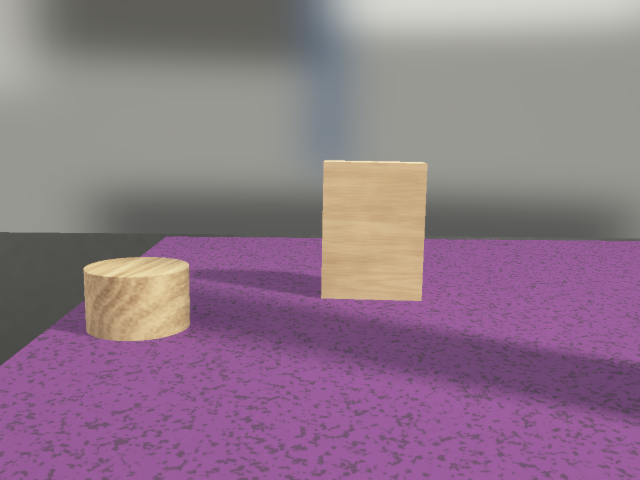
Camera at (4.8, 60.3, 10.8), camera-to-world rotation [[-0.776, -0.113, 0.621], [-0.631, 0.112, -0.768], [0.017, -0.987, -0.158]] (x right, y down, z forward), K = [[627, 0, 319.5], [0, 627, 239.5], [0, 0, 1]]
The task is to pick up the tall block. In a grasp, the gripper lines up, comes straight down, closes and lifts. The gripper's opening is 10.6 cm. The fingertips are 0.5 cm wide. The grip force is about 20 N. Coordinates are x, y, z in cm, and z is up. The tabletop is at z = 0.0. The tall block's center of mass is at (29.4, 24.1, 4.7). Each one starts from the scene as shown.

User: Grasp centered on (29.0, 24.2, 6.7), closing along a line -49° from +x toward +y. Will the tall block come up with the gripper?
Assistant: Yes

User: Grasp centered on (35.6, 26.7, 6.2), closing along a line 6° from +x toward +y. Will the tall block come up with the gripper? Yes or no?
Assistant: No
